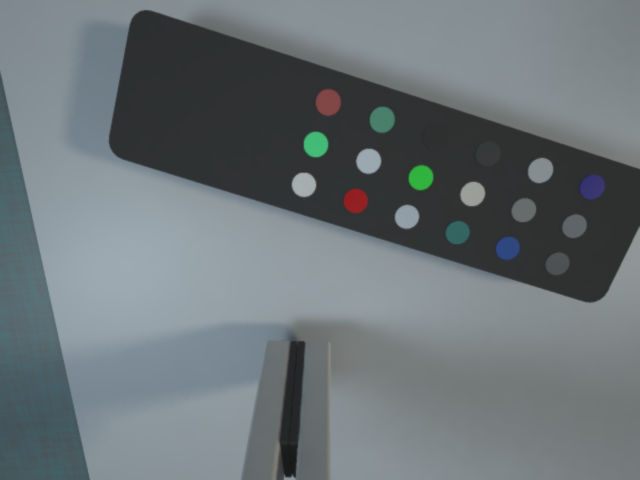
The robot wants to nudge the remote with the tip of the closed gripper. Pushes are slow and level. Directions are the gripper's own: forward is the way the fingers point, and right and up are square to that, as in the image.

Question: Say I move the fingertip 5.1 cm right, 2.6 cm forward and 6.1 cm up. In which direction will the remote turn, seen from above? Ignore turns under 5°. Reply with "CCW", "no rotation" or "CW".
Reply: CCW
